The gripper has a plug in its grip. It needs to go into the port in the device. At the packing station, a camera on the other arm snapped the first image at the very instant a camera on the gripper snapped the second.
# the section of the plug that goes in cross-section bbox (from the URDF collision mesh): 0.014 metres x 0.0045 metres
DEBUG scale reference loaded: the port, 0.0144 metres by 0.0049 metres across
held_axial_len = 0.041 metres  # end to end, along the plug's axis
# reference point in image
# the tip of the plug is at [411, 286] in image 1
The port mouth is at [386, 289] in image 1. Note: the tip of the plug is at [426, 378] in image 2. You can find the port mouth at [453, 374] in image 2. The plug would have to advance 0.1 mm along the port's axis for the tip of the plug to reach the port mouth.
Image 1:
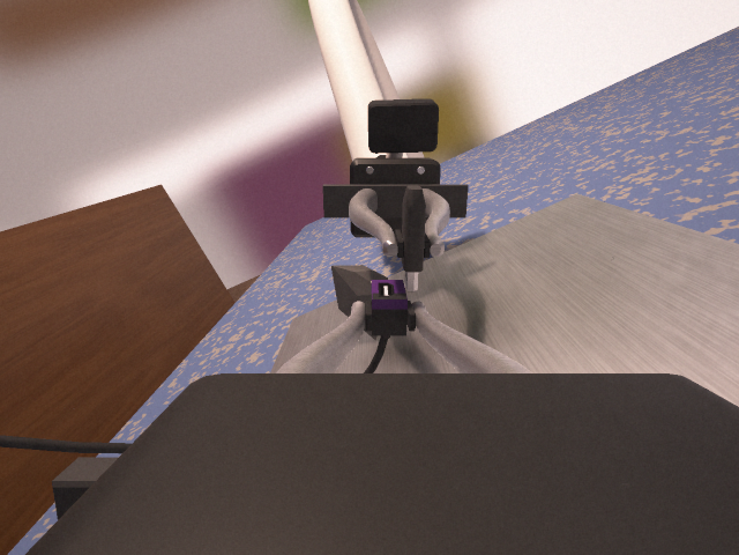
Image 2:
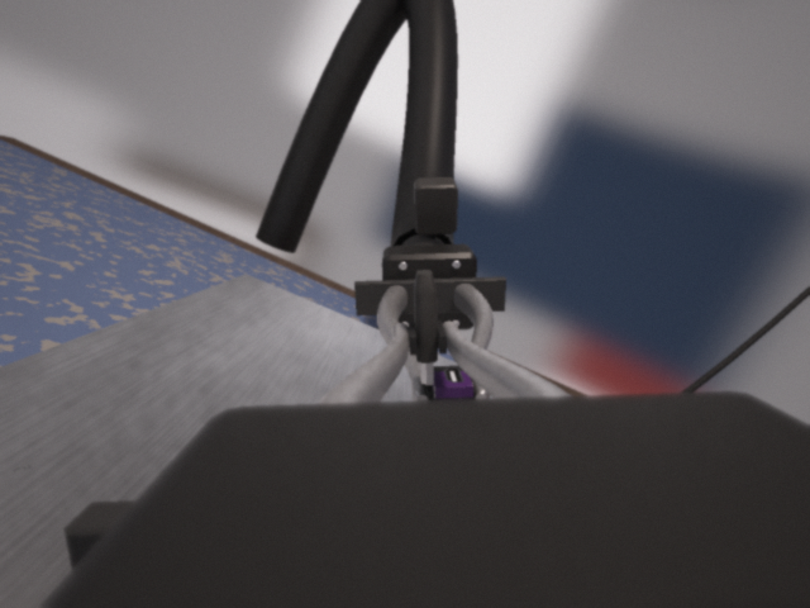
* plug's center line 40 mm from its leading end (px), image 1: [414, 190]
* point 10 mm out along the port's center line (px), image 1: [386, 266]
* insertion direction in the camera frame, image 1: [0.00, 0.95, 0.32]
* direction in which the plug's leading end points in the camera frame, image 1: [0.00, 0.95, 0.32]
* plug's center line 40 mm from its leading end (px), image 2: [424, 275]
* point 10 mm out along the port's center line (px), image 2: [453, 350]
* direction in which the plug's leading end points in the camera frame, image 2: [0.03, 0.98, 0.20]
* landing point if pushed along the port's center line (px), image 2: [426, 378]
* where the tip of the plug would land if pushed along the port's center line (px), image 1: [411, 286]

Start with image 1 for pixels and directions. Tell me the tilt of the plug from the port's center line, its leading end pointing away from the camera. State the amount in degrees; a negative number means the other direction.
0

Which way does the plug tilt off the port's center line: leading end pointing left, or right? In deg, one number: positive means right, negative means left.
0

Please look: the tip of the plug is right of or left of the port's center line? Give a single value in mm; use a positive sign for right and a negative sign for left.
10

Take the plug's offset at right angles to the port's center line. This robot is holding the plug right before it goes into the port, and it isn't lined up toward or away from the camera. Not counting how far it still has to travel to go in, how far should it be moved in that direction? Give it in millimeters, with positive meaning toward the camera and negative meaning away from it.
+4 mm

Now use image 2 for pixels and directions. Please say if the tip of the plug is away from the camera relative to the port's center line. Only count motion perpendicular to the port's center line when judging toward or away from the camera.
no

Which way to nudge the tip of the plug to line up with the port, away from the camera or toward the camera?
away
